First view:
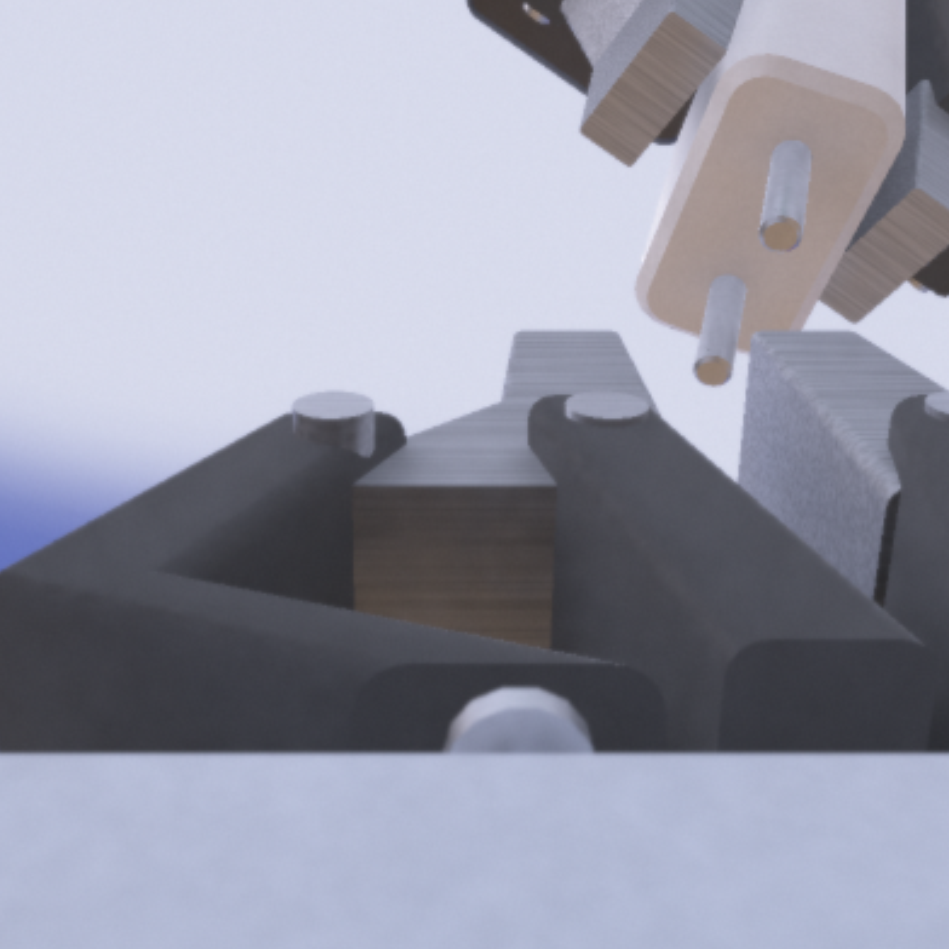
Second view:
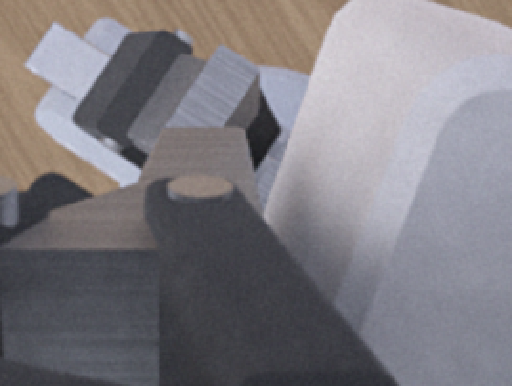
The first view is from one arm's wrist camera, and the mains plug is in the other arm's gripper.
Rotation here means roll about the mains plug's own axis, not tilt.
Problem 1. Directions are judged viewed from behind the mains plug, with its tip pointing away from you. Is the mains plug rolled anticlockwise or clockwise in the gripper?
Clockwise

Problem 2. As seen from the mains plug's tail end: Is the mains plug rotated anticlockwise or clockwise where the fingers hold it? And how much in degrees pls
Clockwise, 17 degrees

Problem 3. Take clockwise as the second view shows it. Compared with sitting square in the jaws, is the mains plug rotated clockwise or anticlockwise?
Clockwise

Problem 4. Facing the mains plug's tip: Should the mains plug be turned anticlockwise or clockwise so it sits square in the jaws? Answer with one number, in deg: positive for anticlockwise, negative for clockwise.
-17
